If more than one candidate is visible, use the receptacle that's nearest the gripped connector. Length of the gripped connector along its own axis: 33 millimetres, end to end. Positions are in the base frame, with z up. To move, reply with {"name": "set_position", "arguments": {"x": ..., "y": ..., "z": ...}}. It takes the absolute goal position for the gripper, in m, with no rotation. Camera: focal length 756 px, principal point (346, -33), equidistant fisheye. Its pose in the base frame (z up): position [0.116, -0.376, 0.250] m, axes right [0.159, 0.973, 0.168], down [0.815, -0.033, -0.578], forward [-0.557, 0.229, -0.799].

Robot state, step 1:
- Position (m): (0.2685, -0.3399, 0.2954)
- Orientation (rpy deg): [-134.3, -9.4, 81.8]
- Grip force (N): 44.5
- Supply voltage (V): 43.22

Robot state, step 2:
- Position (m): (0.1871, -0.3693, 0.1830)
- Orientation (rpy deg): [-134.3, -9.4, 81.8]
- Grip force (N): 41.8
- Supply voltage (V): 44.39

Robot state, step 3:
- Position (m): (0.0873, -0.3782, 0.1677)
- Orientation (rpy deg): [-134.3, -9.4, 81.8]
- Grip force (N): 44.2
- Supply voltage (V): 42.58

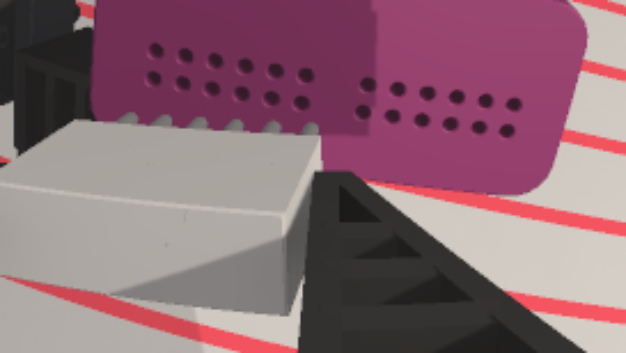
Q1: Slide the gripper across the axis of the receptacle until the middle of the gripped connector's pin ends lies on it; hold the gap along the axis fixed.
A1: {"name": "set_position", "arguments": {"x": 0.0875, "y": -0.3805, "z": 0.1667}}
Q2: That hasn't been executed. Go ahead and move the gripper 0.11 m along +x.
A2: {"name": "set_position", "arguments": {"x": 0.1973, "y": -0.3782, "z": 0.1677}}
